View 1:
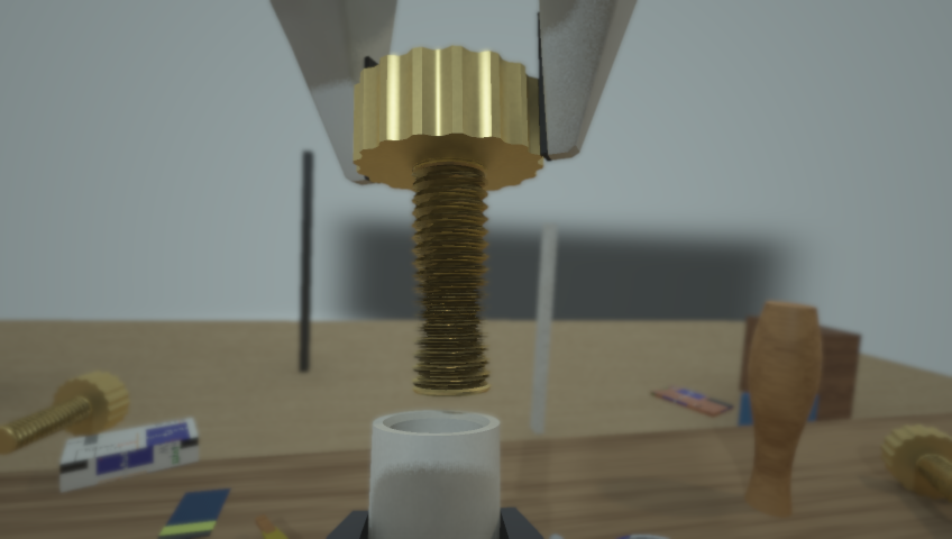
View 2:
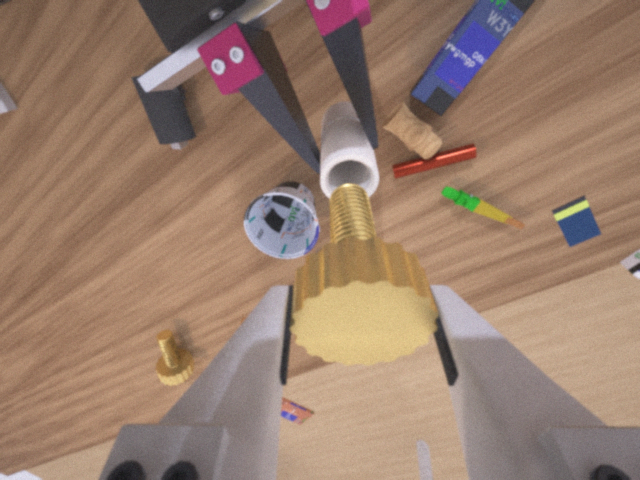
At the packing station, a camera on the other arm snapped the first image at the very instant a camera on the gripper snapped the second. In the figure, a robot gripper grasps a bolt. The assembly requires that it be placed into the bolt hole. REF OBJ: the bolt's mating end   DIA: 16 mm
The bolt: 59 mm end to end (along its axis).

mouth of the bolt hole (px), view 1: [437, 421]
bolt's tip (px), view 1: [451, 390]
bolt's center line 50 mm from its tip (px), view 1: [449, 143]
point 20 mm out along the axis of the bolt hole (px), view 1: [439, 311]
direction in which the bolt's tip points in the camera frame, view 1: [0.01, 1.00, -0.10]
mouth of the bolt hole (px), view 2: [349, 180]
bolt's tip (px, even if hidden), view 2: [348, 199]
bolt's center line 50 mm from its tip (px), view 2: [360, 300]
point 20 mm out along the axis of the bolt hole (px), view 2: [352, 212]
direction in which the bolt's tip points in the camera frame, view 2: [0.00, -0.66, 0.75]
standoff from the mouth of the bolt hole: 4.8 mm
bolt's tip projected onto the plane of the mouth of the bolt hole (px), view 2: [348, 192]
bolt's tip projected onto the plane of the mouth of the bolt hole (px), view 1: [451, 415]
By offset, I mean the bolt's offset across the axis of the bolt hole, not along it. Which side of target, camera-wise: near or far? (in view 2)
Far.
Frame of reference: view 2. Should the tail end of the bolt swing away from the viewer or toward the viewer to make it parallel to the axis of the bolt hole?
away
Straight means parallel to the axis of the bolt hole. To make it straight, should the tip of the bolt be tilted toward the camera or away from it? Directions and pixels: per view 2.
The tip should be tilted 2° toward the camera.
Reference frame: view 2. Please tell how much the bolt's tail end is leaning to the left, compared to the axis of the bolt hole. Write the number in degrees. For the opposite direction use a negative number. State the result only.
-1
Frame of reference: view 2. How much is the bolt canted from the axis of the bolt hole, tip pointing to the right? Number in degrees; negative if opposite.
-1
